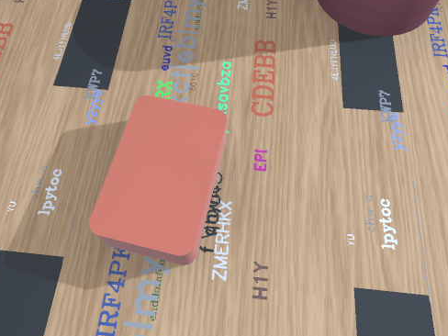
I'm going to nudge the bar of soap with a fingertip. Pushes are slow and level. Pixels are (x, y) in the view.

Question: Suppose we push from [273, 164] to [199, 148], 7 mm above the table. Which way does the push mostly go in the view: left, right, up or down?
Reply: left

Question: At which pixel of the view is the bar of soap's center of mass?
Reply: [164, 176]

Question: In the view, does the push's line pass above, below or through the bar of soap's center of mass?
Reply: Above it

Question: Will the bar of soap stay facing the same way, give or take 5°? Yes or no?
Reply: No
